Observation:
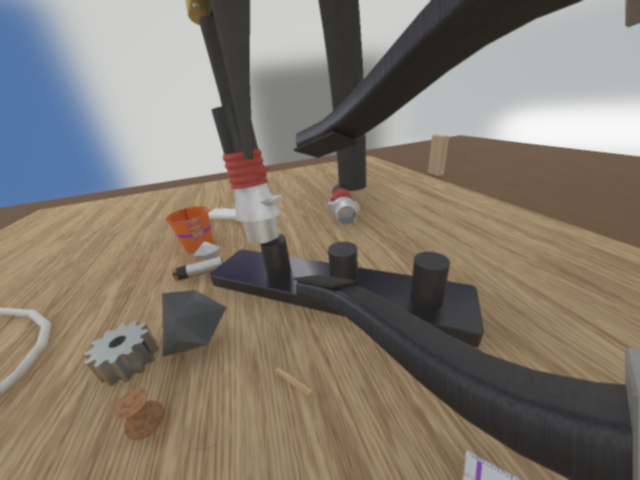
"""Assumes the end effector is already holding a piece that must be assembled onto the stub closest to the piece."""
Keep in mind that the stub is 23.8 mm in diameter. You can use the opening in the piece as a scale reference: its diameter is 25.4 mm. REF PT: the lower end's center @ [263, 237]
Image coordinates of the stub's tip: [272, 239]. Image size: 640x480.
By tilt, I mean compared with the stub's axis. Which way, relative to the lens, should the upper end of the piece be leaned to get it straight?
Toward the lens
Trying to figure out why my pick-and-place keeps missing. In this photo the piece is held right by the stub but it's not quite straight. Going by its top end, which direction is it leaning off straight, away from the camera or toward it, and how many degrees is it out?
Away from the camera, 6°
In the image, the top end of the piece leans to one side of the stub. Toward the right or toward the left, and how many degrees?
Toward the left, 2°
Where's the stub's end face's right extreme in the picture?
[285, 236]
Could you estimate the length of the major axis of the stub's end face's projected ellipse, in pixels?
27 px
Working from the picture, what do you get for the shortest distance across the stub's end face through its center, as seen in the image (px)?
12 px
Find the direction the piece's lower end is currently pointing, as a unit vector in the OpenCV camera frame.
[0.15, 0.91, 0.39]
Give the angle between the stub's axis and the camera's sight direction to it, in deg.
63°
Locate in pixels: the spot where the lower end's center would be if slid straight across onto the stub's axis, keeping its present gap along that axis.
[271, 235]
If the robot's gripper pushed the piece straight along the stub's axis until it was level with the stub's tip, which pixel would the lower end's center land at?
[264, 241]
